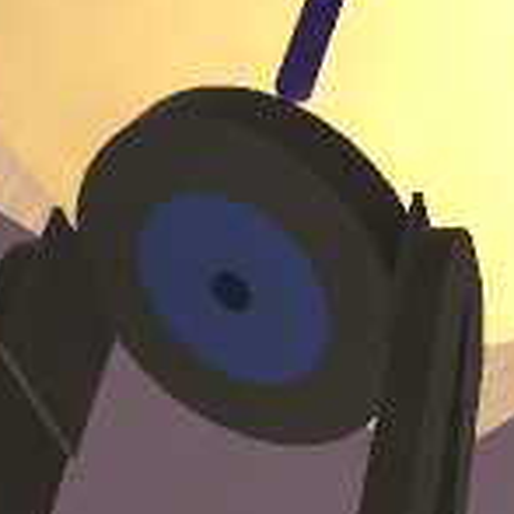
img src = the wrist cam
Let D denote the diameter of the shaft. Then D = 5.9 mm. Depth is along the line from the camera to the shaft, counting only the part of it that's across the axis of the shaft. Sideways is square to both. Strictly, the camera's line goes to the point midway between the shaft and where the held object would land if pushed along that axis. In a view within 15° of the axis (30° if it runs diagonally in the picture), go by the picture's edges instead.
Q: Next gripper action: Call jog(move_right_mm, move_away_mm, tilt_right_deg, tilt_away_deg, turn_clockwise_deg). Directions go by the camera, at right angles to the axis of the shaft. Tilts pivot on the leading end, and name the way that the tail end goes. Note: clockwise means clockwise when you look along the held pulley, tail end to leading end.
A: jog(-3.4, -1.7, 19, 8, 0)
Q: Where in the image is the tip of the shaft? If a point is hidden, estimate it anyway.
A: (292, 91)
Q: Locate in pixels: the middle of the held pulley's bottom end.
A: (265, 253)
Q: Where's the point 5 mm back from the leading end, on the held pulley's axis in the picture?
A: (247, 273)
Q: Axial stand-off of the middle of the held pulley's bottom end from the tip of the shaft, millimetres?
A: 29.1 mm
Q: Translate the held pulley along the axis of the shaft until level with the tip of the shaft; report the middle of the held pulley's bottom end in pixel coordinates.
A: (311, 106)
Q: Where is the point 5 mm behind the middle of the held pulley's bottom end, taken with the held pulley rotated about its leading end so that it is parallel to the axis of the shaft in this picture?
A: (257, 282)
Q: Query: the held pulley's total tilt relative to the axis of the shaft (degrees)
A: 21 degrees
